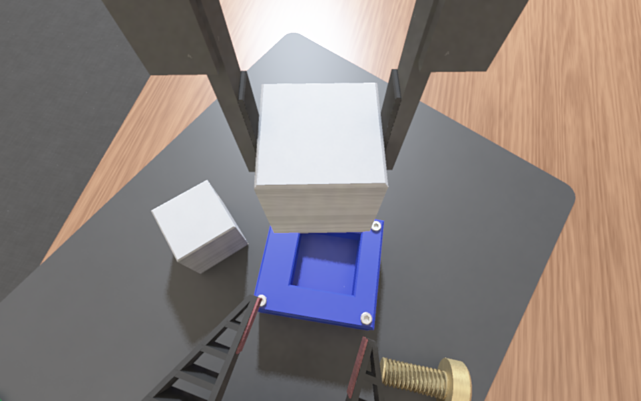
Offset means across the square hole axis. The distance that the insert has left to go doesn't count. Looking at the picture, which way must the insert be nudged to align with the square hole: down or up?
Down

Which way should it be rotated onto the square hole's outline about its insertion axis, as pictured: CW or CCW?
CW

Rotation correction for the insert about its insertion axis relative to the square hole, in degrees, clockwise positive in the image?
+10.1

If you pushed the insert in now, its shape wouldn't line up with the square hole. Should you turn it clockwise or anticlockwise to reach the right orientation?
Turn it clockwise.

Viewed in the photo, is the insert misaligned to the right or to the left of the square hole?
Left

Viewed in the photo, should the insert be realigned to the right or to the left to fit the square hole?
Right
